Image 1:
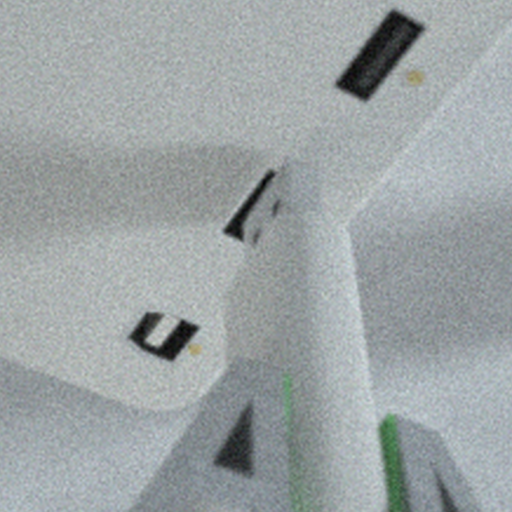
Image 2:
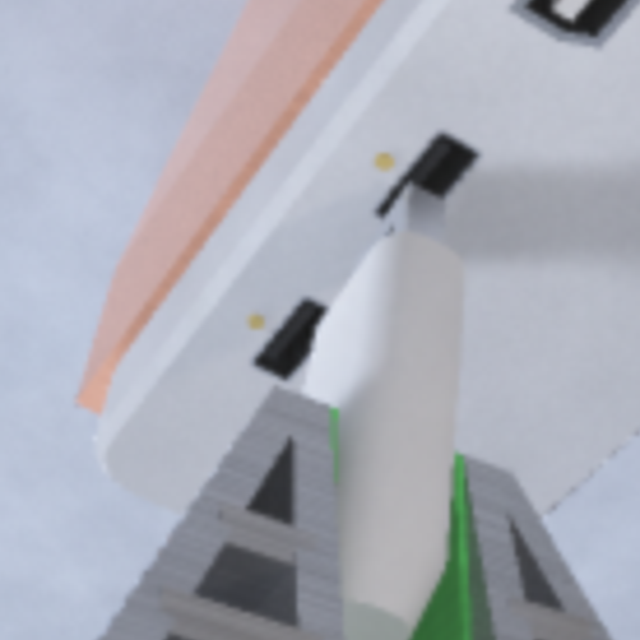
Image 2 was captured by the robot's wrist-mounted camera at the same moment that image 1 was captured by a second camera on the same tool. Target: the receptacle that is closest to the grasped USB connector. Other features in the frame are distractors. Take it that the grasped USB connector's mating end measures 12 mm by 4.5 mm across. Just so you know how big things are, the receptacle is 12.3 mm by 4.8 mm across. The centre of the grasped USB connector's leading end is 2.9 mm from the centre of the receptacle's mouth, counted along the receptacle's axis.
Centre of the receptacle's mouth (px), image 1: (260, 208)
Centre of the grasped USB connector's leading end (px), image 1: (280, 196)
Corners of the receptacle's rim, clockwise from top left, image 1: (269, 167), (302, 183), (252, 247), (219, 232)
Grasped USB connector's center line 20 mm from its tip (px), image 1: (289, 318)
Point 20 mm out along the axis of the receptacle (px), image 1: (256, 322)
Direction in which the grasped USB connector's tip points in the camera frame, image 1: [-0.09, -0.62, 0.78]
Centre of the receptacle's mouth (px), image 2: (426, 183)
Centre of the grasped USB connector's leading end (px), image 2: (399, 232)
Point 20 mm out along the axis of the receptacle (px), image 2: (424, 311)
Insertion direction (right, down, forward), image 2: [0.03, -0.55, 0.83]
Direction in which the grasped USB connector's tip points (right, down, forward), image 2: [0.09, -0.52, 0.85]
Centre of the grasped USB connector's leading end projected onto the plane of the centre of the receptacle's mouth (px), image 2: (400, 215)
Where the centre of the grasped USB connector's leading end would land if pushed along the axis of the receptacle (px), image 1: (280, 182)
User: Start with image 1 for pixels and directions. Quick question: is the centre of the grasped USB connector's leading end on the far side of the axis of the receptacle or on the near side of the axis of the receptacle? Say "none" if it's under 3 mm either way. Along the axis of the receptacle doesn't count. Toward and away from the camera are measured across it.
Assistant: Near side
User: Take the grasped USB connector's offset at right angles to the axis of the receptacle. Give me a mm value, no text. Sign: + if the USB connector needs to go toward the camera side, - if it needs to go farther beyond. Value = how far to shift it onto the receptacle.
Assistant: -4
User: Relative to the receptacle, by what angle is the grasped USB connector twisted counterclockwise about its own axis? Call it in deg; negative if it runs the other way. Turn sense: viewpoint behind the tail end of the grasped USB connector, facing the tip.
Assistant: 4.3
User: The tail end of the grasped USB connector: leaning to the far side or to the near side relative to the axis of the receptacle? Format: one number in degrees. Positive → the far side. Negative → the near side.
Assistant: 2.2
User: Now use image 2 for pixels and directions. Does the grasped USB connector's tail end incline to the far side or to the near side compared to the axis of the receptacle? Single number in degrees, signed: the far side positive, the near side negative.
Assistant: -2.3
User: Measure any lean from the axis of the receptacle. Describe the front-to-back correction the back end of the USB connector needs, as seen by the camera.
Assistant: Leaning away from the camera
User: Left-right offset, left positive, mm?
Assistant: 3 mm
